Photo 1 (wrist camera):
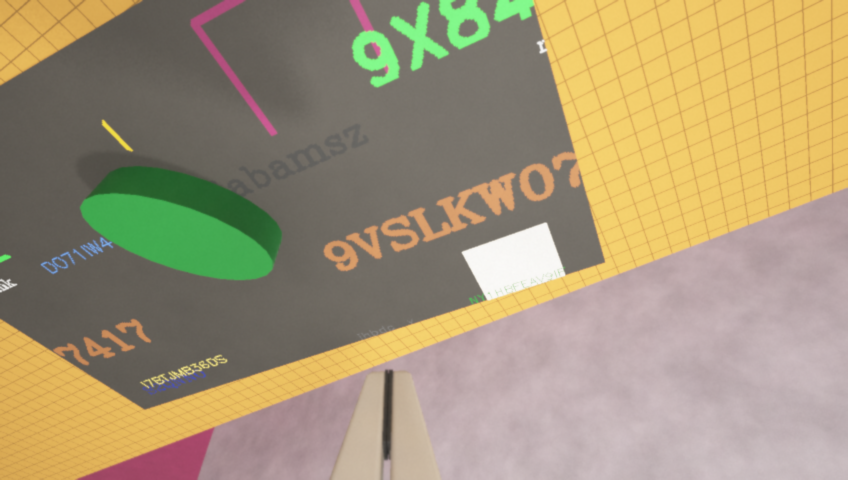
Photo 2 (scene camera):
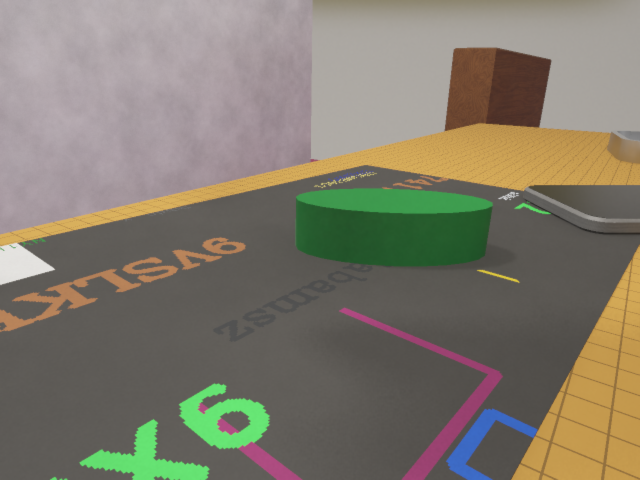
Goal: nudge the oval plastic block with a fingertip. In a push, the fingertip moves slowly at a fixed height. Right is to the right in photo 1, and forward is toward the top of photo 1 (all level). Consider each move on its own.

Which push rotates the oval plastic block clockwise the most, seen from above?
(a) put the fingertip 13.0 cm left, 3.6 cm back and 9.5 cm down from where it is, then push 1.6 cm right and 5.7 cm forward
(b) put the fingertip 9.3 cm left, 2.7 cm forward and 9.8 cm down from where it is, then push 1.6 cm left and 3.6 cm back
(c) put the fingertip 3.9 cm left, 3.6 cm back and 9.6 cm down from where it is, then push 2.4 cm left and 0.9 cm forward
(a)

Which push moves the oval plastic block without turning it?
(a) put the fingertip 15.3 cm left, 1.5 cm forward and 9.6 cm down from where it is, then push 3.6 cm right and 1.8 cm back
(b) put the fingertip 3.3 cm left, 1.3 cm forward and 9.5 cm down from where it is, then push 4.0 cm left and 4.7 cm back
(a)

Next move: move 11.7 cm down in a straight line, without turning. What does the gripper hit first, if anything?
The table

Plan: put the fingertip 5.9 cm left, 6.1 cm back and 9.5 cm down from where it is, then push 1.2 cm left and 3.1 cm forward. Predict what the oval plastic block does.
It slides, and turns counterclockwise by about 10° (seen from above).

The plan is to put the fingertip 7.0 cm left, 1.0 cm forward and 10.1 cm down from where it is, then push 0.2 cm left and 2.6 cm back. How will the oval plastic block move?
It slides, and turns clockwise by about 25° (seen from above).

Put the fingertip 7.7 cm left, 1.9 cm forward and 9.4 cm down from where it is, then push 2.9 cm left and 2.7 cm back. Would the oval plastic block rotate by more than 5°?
Yes

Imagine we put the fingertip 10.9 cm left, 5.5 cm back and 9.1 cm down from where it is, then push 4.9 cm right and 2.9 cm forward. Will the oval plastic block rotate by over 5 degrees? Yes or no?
Yes

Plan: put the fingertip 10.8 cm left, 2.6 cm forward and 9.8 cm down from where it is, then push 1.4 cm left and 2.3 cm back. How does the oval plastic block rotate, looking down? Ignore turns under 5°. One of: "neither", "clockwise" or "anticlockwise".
anticlockwise

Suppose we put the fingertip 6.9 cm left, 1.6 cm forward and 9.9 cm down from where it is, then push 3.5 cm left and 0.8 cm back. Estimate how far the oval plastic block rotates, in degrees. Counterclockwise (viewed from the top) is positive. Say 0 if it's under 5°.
15

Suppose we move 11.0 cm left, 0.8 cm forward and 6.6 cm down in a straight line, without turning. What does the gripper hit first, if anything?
Nothing

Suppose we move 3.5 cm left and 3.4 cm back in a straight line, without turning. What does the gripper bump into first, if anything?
Nothing
